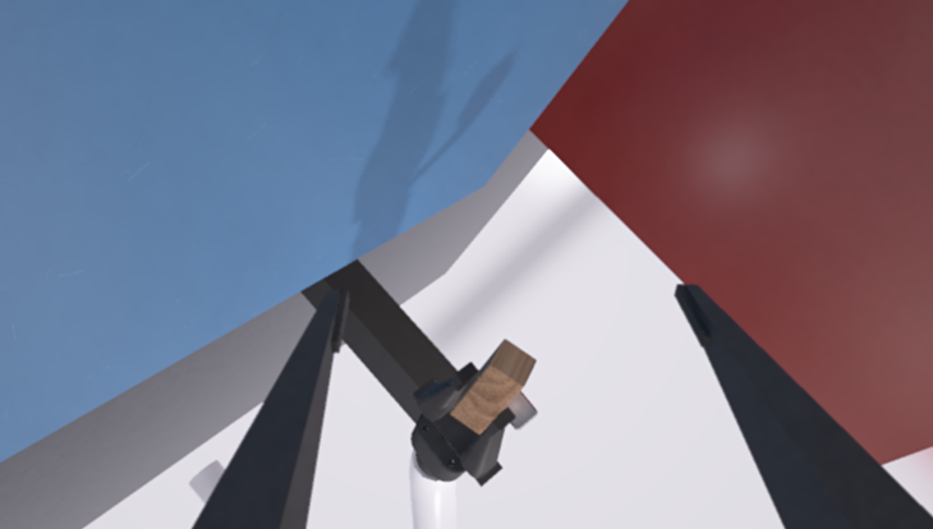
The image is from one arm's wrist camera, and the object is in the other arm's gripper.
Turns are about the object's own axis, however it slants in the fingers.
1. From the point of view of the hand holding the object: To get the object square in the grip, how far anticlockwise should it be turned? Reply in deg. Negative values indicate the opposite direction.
19
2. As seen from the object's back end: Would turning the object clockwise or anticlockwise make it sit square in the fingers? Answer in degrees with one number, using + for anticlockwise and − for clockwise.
19
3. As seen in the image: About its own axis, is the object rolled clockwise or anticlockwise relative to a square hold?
anticlockwise
